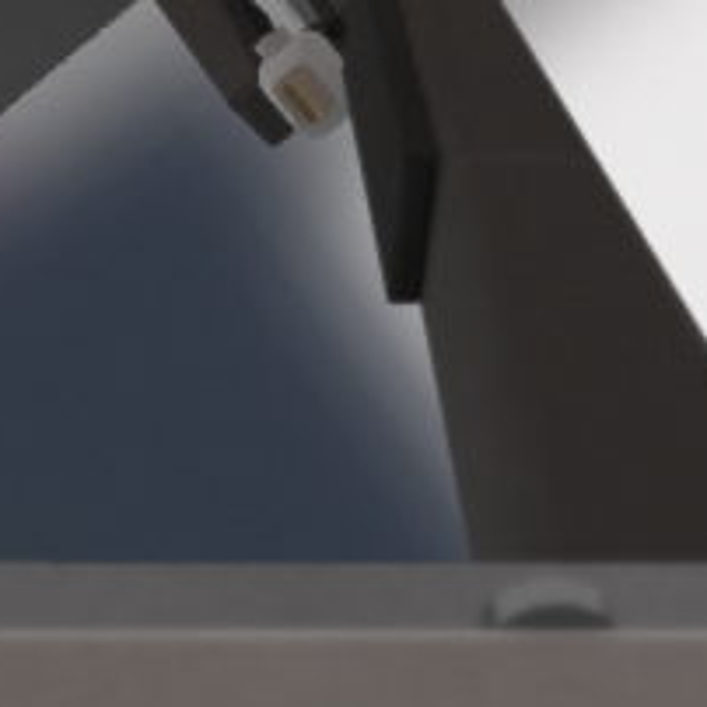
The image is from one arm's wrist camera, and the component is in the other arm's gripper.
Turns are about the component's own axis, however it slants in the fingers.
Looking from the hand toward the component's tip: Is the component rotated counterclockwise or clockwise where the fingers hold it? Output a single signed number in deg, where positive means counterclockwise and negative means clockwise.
0
